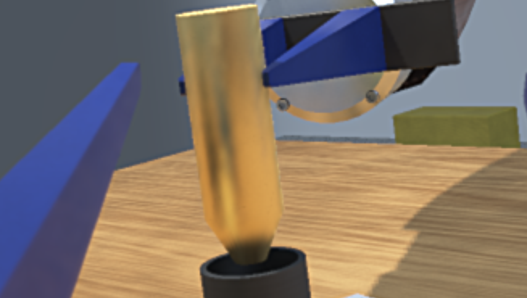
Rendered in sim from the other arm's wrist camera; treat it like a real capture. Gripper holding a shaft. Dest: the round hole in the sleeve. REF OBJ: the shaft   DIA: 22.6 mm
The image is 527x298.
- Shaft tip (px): (250, 260)
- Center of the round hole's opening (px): (252, 261)
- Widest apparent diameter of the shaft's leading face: 31 px
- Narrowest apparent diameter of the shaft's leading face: 8 px
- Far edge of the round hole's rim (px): (250, 249)
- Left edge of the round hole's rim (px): (205, 268)
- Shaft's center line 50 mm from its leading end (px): (226, 85)
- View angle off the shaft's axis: 75°
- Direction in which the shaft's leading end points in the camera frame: [0.13, 0.98, 0.14]
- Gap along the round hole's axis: 0 mm
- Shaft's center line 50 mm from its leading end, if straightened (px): (226, 85)
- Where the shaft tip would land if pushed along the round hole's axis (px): (250, 260)
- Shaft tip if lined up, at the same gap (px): (252, 261)
